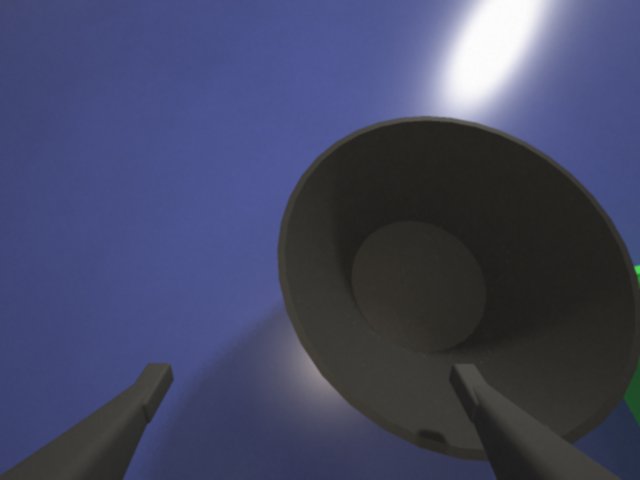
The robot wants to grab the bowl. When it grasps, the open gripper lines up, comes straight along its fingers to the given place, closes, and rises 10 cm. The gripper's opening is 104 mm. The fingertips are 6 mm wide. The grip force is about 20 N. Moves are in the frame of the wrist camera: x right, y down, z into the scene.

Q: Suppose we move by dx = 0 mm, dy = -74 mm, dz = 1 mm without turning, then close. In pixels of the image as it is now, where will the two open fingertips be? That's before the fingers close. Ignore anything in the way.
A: [175, 173] and [450, 177]

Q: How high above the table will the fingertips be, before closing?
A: 96 mm

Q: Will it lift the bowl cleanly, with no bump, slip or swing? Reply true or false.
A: false
